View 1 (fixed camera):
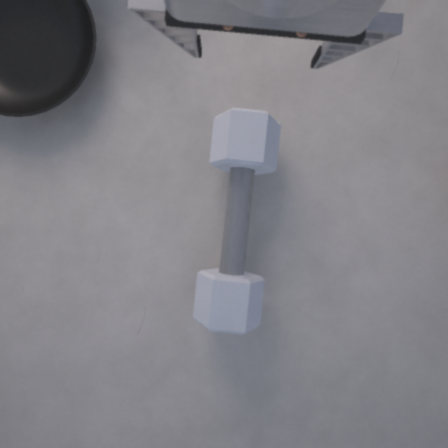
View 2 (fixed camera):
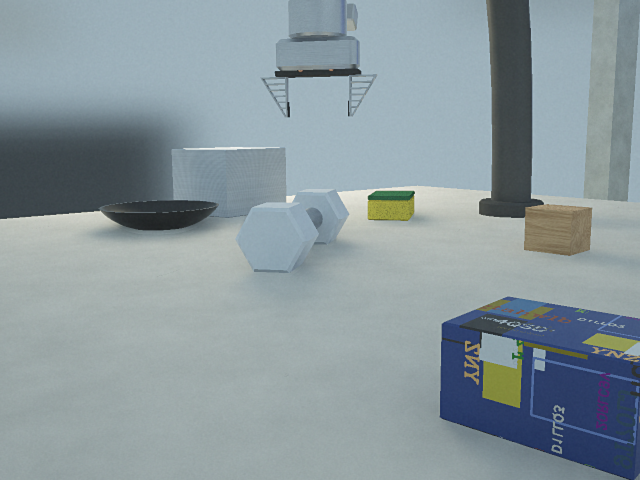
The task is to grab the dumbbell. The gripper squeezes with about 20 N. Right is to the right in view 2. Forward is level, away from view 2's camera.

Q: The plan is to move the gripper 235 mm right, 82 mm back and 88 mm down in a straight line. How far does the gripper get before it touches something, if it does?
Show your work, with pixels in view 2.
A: Path of the gripper's tip: (318, 116) to (551, 200)
Height above the table: 136 mm to 48 mm
Nothing is in the way.
Answer: All the way
